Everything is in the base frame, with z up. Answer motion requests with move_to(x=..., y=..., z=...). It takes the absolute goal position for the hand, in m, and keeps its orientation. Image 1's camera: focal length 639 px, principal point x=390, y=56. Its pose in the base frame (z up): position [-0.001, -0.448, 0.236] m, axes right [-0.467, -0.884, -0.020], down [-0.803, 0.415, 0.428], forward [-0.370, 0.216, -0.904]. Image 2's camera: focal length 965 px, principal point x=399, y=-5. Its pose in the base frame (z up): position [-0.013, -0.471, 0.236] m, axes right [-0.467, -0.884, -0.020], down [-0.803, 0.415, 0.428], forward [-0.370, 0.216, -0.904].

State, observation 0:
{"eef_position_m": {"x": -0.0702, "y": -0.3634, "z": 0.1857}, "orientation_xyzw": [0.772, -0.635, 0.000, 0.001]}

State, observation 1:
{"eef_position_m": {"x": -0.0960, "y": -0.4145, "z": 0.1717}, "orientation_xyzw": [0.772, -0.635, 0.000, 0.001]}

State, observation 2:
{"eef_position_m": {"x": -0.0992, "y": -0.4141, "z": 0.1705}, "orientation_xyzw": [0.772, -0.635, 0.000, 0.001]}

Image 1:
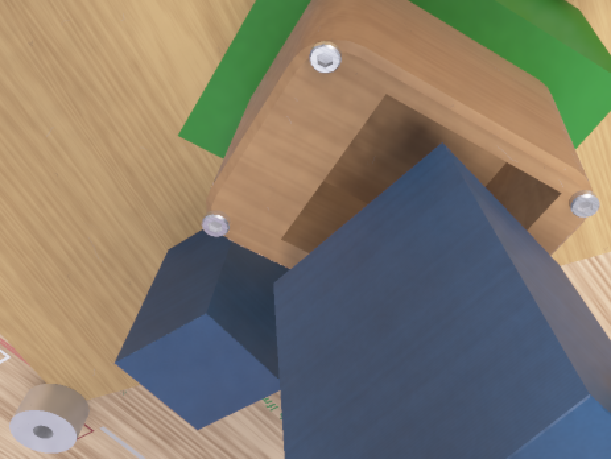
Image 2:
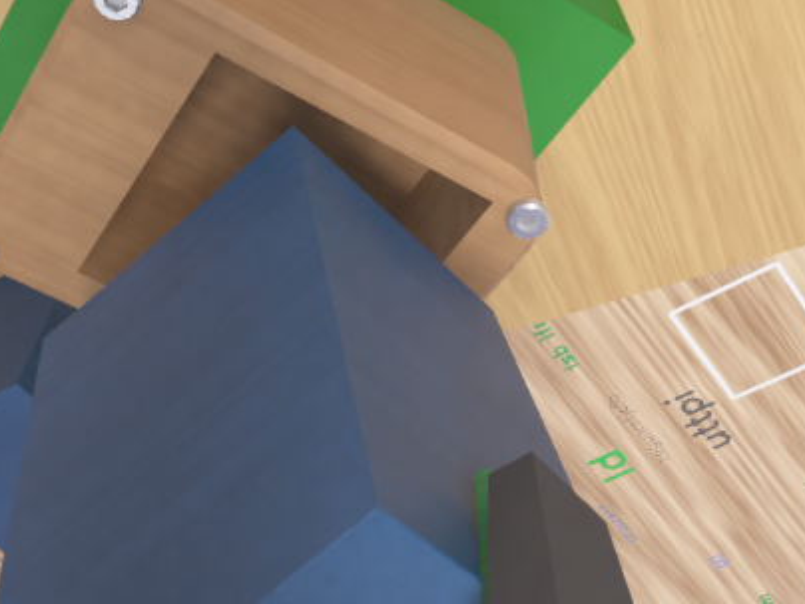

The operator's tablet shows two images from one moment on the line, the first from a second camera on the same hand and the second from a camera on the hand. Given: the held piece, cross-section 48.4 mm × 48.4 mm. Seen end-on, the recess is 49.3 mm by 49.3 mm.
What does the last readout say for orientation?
[0.772, -0.635, 0.000, 0.001]
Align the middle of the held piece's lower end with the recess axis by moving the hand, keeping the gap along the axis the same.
move_to(x=-0.0928, y=-0.4161, z=0.1705)
